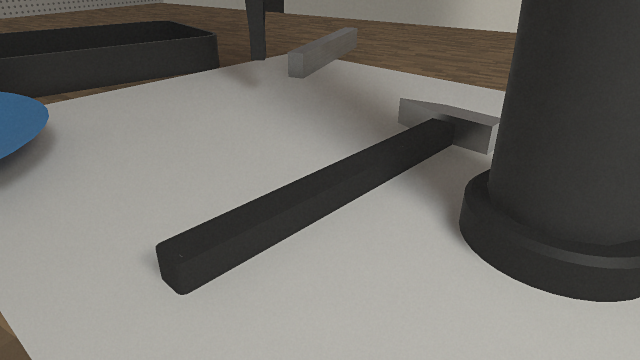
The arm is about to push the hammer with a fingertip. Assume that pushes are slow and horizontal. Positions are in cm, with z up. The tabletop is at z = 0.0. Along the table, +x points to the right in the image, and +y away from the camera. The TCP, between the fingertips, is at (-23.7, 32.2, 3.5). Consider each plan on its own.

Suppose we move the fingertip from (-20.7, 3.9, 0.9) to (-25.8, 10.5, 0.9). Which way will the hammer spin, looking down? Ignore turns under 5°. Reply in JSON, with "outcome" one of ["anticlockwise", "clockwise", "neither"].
{"outcome": "clockwise"}

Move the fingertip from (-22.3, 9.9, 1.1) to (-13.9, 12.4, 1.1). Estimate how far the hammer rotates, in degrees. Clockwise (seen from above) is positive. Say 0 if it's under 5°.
-20

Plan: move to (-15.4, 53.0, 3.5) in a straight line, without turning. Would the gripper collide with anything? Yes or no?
No

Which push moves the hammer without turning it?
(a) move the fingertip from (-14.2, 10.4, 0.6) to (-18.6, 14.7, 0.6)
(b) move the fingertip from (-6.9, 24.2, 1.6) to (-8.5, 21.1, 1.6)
(b)

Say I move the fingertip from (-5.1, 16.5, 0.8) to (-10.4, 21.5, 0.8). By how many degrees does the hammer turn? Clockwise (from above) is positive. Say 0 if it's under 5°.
-19

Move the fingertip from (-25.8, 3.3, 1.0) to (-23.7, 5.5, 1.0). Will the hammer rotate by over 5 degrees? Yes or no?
No

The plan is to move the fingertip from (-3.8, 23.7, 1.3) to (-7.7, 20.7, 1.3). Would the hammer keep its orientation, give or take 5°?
Yes.

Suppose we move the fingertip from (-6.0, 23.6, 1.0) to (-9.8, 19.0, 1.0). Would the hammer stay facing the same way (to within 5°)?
Yes.

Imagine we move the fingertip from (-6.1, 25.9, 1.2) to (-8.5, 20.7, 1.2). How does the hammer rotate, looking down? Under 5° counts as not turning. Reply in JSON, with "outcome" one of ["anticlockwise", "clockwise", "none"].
{"outcome": "none"}

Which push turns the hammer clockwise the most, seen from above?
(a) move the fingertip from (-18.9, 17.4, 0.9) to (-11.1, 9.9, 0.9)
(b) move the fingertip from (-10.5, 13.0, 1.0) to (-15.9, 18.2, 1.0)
(b)
